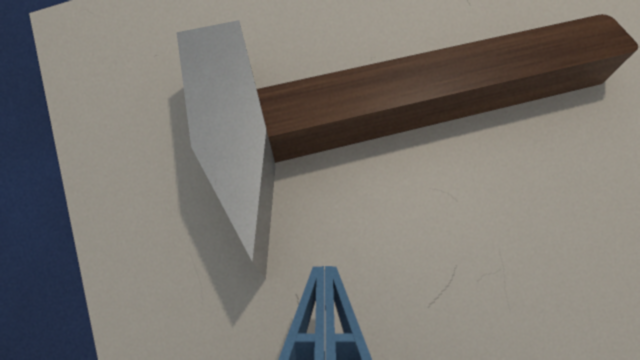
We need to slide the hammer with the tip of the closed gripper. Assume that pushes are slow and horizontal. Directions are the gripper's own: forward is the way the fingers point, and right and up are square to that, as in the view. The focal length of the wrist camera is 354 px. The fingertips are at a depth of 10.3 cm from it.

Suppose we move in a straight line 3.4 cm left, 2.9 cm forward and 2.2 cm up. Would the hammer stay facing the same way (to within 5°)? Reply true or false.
false
